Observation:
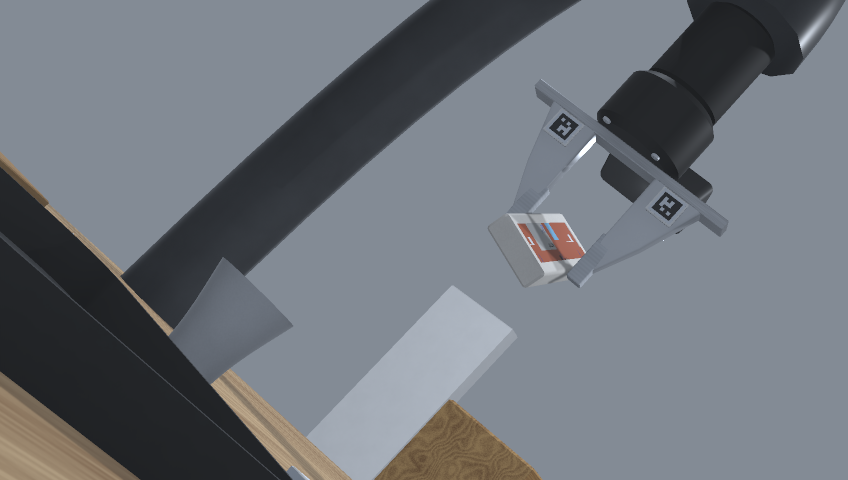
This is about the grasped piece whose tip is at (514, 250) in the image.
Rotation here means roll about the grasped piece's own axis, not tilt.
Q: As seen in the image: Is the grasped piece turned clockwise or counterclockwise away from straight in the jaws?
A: clockwise

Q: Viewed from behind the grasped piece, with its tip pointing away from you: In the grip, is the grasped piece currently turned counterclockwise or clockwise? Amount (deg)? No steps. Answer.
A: counterclockwise, 19.0°

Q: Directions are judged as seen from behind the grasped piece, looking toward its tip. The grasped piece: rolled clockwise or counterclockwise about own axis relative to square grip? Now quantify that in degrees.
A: counterclockwise, 19.0°

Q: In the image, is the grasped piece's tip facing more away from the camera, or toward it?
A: toward
